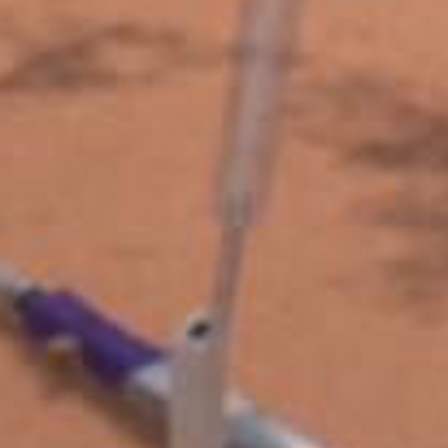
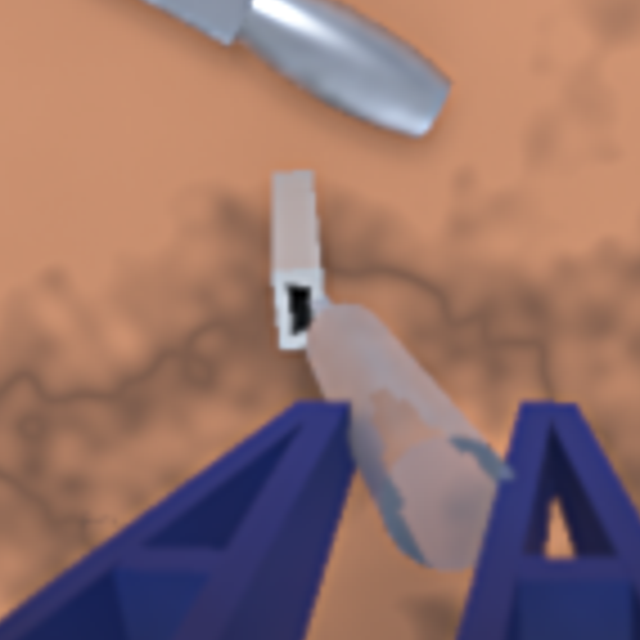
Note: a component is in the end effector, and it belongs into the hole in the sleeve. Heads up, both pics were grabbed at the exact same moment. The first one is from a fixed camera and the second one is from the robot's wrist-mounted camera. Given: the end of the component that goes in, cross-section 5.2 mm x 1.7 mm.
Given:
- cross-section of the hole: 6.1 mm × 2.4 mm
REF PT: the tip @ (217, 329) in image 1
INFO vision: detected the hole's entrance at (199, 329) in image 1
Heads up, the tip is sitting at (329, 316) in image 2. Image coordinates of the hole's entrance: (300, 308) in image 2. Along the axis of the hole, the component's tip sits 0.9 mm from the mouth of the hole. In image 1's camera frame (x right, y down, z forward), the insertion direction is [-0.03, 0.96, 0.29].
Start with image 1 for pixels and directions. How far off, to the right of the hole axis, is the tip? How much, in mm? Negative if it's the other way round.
2.4

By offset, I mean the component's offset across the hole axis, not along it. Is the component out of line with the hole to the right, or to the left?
right

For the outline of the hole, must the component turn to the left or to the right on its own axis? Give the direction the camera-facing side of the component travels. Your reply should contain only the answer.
Left

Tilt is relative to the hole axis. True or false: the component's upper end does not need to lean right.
true

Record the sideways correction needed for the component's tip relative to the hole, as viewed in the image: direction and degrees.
Right, 9°

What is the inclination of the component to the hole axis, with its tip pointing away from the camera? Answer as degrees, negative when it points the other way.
-10

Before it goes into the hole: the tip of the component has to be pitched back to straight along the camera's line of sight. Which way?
Away from the lens

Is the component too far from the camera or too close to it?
Too close to the camera, by 1.7 mm.
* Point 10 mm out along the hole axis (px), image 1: (199, 261)
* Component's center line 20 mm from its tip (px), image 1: (241, 183)
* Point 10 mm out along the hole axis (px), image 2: (302, 347)
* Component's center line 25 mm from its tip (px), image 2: (360, 366)
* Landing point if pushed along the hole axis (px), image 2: (328, 313)
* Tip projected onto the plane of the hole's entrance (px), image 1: (217, 335)

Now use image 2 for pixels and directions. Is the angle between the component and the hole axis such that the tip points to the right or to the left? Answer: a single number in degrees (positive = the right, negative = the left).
-5

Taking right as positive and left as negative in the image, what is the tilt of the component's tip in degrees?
-5°

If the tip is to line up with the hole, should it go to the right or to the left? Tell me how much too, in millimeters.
Left, 2.9 mm

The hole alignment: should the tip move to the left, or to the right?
Left
